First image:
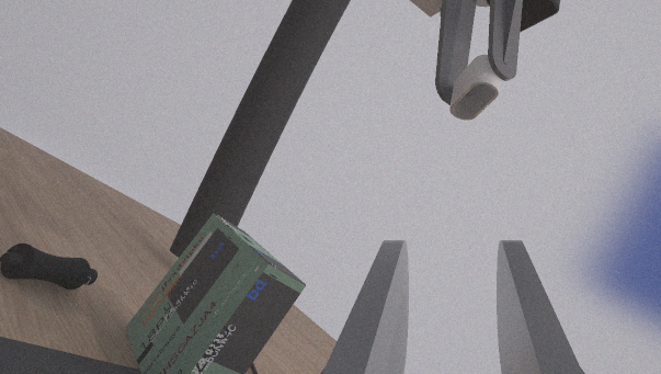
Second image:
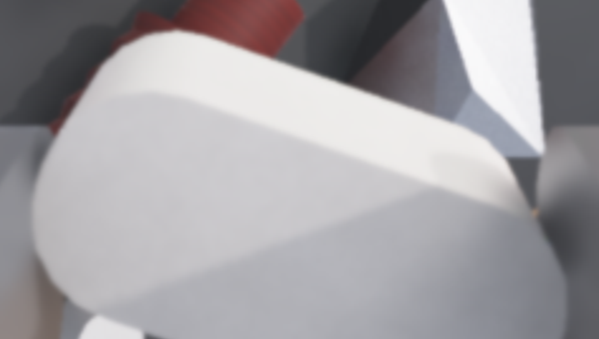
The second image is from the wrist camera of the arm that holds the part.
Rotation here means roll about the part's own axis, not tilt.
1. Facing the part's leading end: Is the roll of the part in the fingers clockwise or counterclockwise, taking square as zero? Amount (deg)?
counterclockwise, 20°
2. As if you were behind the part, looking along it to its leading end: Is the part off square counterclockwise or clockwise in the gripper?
clockwise
